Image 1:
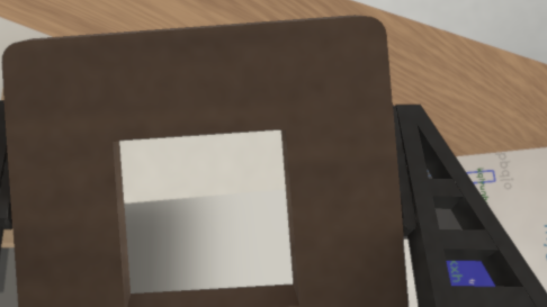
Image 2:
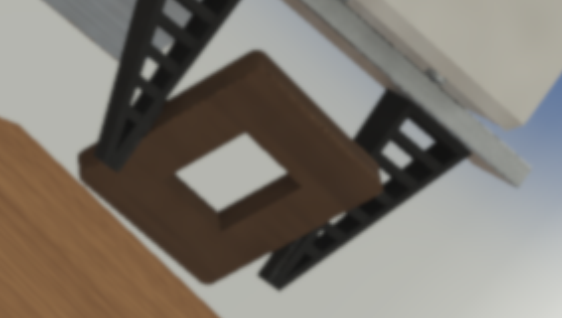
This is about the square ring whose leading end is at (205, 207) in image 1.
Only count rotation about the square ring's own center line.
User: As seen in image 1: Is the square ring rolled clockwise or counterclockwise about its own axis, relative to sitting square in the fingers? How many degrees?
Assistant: 5° counterclockwise

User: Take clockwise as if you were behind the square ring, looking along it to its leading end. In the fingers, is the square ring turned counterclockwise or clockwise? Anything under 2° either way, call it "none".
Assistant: Counterclockwise

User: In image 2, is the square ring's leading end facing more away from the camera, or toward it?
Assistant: Toward
